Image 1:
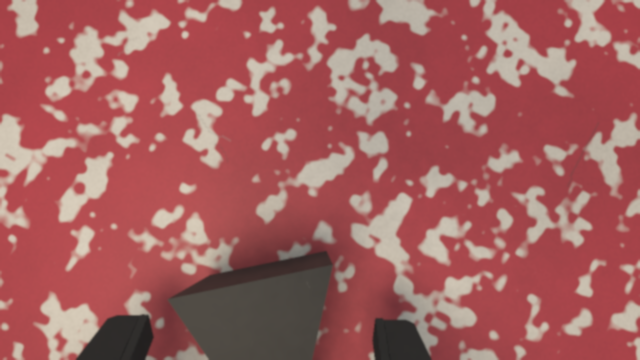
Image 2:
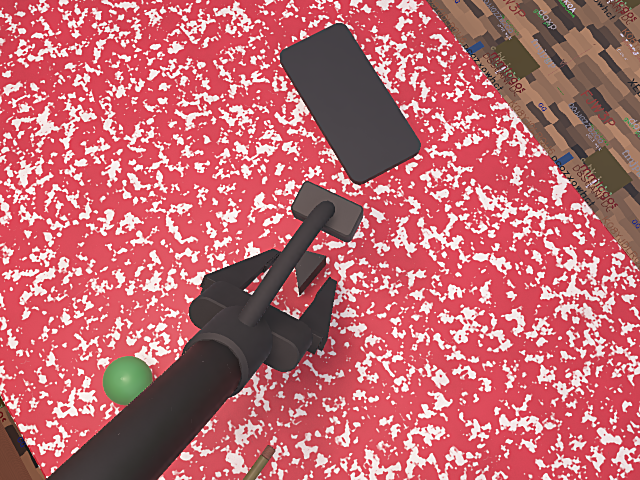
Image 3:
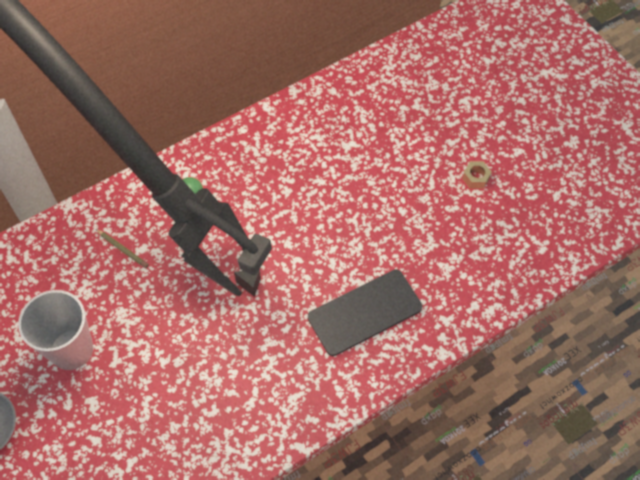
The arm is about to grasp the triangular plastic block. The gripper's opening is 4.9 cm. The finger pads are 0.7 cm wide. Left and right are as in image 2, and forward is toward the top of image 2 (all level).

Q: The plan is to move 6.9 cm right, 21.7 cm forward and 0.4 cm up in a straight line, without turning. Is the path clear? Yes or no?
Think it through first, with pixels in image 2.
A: Path of the gripper's tip: (304, 267) to (375, 51)
Height above the table: 2.1 cm to 2.5 cm
Nothing is in the way.
Answer: Yes
